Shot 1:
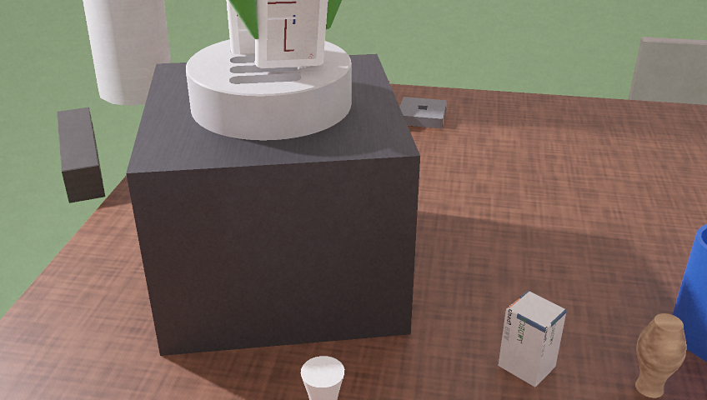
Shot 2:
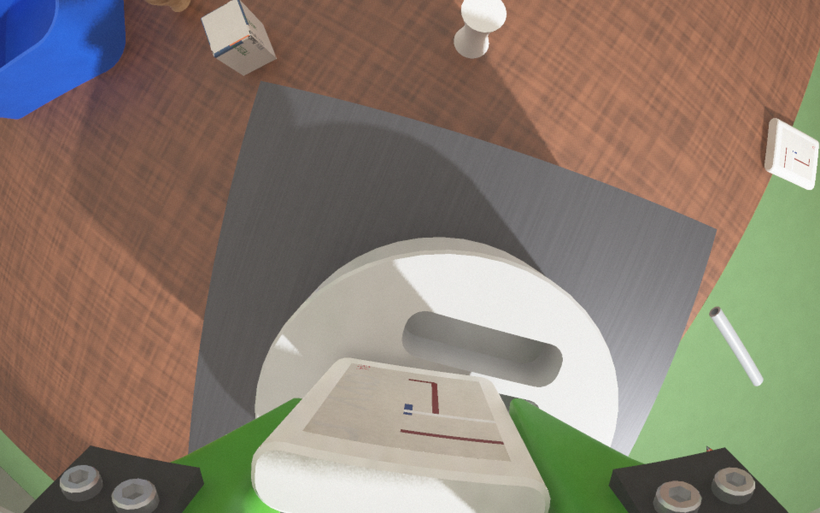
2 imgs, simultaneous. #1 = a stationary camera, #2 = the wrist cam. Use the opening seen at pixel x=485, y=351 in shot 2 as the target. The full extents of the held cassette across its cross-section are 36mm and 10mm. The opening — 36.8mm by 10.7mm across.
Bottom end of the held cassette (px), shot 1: [289, 63]
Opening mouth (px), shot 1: [265, 78]
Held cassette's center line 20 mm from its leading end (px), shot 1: [290, 28]
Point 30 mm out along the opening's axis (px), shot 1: [261, 21]
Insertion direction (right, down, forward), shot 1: [0.00, 0.85, 0.53]
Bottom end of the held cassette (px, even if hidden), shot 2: [412, 389]
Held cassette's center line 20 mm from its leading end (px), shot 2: [408, 422]
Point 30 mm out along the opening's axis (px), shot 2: [514, 417]
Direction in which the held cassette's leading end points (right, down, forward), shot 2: [0.04, 0.01, 1.00]
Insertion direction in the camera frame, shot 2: [0.00, -0.14, 0.99]
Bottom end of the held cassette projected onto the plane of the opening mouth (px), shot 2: [412, 383]
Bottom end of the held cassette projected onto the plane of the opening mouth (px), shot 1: [289, 69]

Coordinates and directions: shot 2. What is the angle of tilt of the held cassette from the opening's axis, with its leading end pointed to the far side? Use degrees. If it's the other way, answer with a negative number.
8.9

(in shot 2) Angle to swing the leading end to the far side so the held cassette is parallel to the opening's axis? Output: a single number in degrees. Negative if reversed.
-8.9

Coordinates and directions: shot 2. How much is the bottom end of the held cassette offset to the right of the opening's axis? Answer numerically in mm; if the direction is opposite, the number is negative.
-16.9

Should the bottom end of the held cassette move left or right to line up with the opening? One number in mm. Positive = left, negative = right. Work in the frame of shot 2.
-16.9

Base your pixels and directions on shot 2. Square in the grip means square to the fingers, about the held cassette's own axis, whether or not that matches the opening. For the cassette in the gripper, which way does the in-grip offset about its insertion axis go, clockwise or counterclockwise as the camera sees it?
clockwise

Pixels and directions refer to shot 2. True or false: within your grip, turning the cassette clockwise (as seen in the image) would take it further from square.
True

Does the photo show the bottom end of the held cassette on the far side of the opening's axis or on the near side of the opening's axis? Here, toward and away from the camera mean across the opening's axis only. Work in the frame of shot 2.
Far side

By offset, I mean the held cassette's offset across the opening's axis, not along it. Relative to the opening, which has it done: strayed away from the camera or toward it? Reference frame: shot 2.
away

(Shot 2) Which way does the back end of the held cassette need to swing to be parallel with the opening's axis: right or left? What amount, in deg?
Right, 0.2 deg

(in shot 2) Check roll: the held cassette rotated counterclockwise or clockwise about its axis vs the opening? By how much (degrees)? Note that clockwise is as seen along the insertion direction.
Counterclockwise, 8.3 deg

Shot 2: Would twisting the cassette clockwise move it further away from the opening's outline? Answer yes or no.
No
